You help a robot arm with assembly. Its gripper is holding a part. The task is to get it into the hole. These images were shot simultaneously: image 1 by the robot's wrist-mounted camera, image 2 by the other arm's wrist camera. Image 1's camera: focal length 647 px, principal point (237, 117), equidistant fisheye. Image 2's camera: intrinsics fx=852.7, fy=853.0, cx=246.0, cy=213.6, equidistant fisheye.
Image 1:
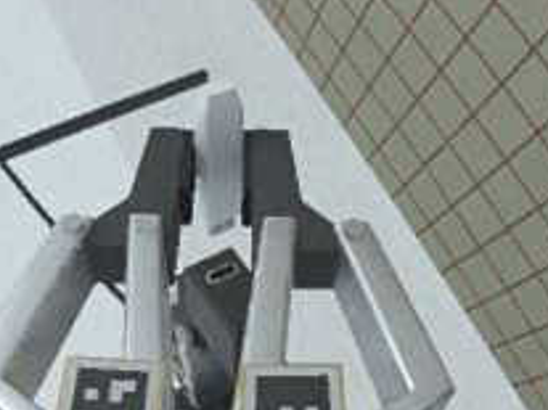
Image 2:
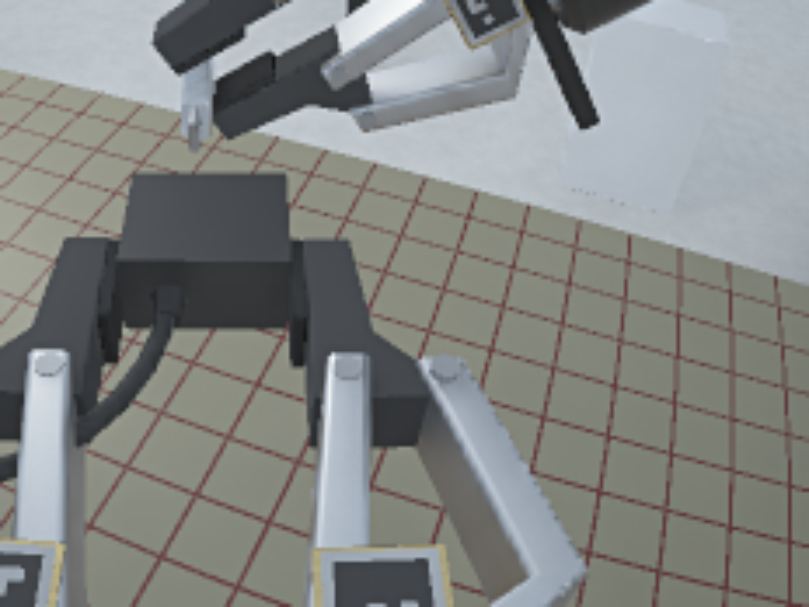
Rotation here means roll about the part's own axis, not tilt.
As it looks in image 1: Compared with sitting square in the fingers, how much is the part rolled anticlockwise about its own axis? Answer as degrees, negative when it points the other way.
31
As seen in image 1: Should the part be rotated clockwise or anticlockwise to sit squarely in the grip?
Clockwise
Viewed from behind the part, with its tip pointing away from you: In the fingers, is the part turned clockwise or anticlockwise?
Anticlockwise
